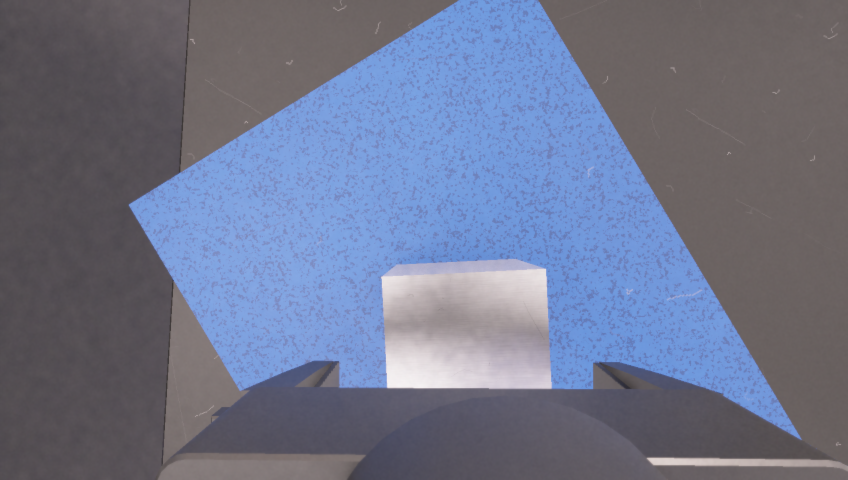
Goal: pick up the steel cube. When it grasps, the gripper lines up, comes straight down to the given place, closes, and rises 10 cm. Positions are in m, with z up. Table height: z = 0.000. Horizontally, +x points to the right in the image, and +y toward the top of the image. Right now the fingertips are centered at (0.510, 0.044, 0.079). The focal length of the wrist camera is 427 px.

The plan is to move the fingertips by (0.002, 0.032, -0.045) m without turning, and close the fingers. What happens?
It swings in the fingers, since they grip too far from its center of mass.

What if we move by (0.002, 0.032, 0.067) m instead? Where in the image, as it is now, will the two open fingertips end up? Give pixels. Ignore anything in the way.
(268, 334) and (737, 336)

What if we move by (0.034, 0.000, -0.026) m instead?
(436, 359) and (652, 360)
